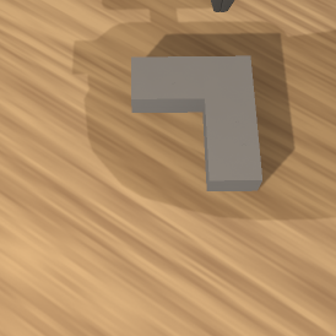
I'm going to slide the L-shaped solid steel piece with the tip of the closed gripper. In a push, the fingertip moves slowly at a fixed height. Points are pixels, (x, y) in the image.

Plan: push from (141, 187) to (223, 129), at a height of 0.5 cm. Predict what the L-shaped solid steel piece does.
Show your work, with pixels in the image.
In the image, it goes mostly right.
The center of mass is at (207, 108).
The push's line passes below the center of mass.
Pushing right, below the center of mass, turns it counterclockwise.
Answer: It slides, and turns counterclockwise by about 25° (seen from above).
